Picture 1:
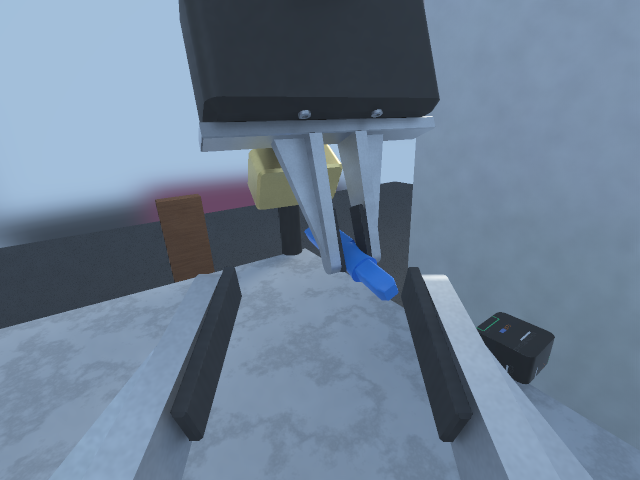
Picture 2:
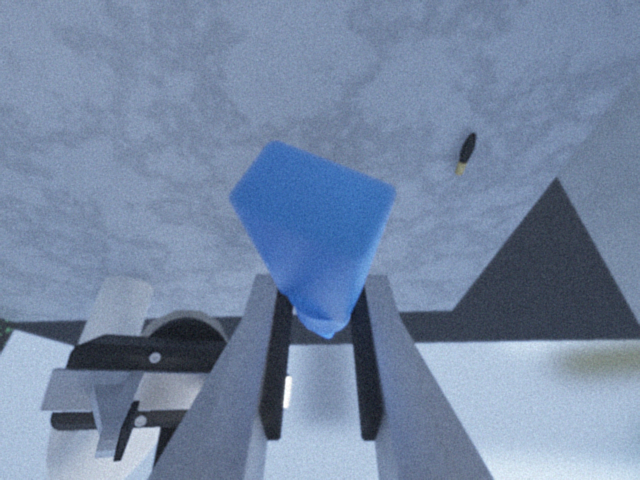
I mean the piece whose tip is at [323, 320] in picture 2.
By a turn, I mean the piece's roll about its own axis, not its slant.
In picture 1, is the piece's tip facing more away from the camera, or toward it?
Toward
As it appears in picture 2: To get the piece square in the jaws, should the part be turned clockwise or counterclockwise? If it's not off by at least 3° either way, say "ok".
Counterclockwise
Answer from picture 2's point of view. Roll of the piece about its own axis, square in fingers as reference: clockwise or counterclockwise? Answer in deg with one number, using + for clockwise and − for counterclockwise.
+27
